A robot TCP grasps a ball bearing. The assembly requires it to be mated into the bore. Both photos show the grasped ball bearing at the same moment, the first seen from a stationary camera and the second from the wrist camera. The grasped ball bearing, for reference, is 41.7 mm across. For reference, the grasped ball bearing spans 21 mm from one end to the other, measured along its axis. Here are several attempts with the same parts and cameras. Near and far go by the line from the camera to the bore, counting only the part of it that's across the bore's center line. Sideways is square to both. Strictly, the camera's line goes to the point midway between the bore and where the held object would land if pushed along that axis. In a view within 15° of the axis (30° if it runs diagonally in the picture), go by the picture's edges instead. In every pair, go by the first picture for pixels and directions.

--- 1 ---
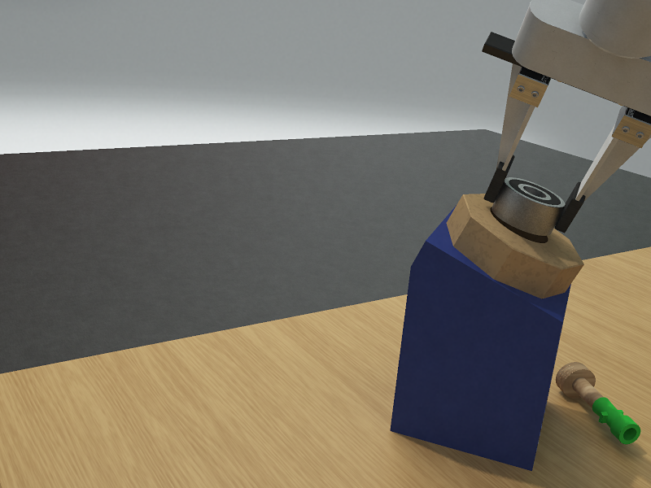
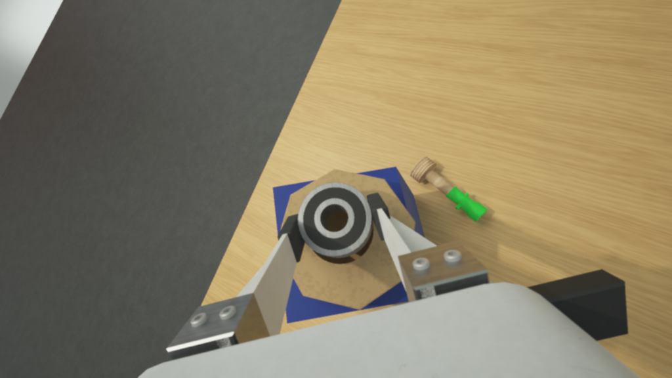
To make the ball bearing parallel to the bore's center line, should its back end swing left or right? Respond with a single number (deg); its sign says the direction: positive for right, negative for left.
6

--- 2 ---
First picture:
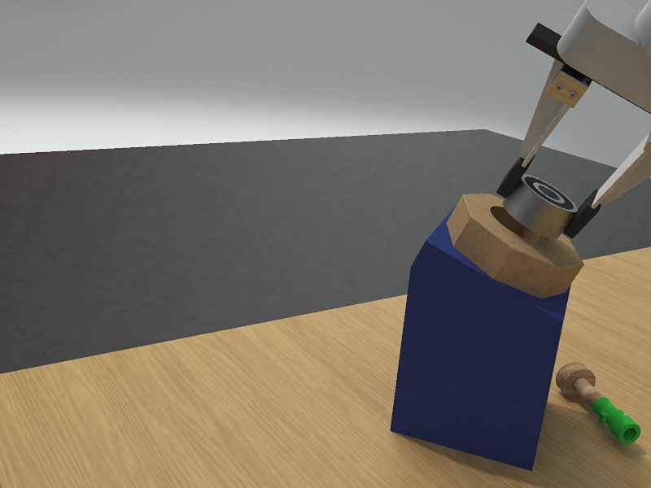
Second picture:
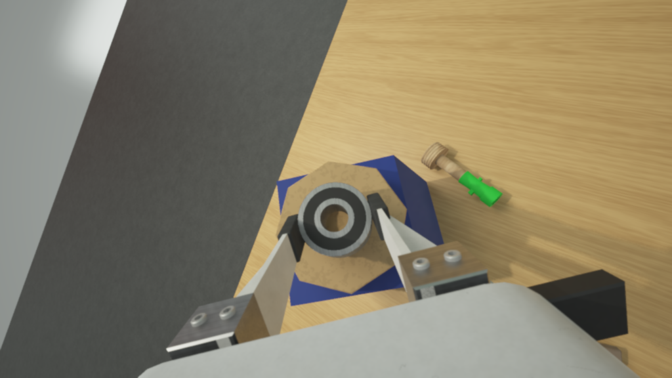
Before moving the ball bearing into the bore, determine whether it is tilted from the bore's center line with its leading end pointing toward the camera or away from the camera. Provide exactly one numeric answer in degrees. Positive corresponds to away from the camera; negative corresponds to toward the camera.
0
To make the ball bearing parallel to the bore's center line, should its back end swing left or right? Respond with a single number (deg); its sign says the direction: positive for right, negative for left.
-2
